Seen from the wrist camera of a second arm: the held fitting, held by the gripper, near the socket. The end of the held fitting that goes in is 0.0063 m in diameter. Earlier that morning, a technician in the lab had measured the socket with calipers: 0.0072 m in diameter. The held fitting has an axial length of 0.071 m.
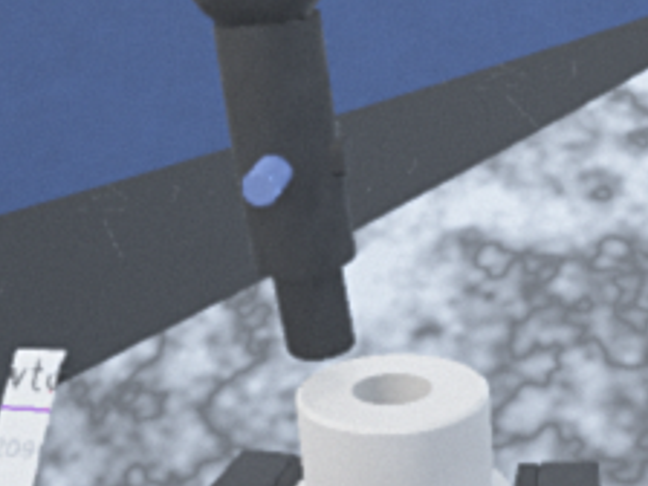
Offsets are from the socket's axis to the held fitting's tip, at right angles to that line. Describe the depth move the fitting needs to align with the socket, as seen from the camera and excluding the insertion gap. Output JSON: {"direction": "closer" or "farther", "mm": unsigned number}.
{"direction": "closer", "mm": 3}
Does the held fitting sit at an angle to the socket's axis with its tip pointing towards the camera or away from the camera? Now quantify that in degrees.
3 degrees away
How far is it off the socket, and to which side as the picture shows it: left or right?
6 mm to the left
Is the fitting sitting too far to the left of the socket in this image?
Yes
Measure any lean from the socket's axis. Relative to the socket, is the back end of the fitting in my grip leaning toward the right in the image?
No
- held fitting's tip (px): [321, 346]
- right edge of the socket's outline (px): [432, 386]
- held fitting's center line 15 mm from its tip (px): [292, 188]
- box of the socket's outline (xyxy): [351, 372, 433, 405]
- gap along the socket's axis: 3 mm
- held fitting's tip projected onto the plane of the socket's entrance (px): [324, 380]
